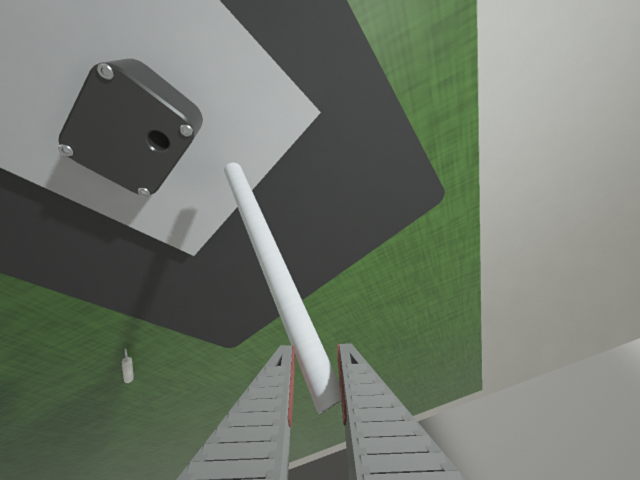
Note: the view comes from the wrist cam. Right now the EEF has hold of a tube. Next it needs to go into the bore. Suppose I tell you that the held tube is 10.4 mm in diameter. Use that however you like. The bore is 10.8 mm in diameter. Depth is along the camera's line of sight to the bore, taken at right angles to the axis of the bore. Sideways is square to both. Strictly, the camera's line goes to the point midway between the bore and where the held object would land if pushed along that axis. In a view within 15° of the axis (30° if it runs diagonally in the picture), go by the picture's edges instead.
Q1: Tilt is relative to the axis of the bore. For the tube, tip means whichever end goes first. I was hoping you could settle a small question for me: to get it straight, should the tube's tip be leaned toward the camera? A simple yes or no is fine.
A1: No
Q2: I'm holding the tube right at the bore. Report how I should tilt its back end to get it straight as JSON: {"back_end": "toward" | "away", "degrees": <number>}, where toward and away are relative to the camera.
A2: {"back_end": "toward", "degrees": 2}
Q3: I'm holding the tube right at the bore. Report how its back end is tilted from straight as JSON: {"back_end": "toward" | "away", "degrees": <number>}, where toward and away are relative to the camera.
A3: {"back_end": "away", "degrees": 2}
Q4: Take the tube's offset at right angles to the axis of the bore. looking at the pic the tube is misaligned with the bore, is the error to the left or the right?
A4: to the right
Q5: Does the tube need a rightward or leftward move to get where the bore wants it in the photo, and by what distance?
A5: Leftward, 40.6 mm
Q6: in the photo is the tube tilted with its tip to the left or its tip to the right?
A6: left
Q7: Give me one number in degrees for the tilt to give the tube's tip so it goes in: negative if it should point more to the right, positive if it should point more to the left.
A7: -20°
